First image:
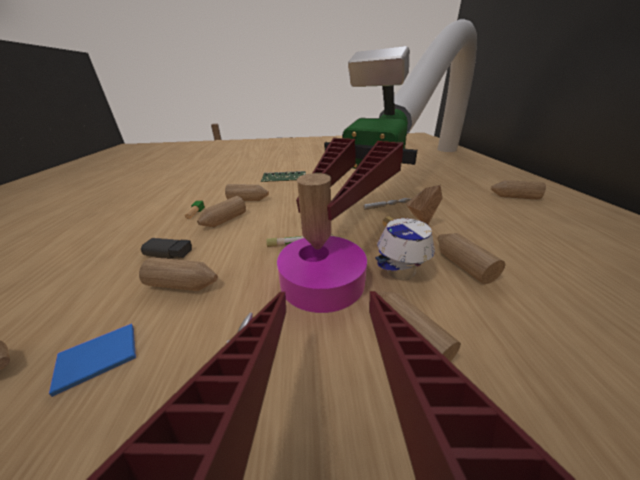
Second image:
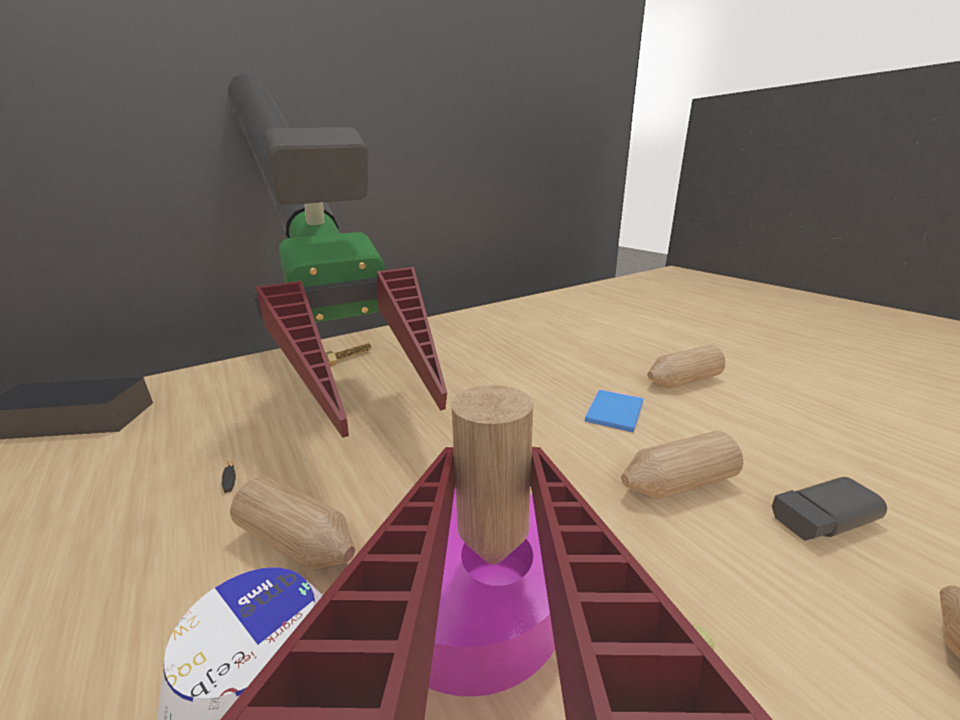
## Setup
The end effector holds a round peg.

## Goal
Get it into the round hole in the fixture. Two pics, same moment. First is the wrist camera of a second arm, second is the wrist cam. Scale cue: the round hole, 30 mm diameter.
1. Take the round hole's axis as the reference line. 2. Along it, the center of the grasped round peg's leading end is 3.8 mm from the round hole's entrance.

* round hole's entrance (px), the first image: (313, 252)
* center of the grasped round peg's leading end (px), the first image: (317, 247)
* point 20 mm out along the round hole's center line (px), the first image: (313, 235)
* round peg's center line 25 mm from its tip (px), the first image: (316, 225)
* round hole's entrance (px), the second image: (497, 553)
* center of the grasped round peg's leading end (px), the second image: (493, 557)
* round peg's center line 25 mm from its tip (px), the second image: (493, 507)
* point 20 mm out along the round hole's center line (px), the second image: (497, 516)
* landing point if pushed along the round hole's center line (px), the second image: (493, 564)
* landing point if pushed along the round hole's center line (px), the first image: (317, 250)
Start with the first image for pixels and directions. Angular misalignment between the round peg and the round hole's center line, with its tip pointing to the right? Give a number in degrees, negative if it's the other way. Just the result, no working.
1
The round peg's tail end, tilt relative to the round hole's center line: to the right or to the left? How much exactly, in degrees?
1° left
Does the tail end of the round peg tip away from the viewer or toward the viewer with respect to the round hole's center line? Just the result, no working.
toward
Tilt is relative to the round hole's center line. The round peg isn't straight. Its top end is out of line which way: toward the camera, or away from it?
toward
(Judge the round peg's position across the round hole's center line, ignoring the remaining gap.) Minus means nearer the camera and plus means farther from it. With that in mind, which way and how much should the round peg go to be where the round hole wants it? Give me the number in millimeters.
-4 mm
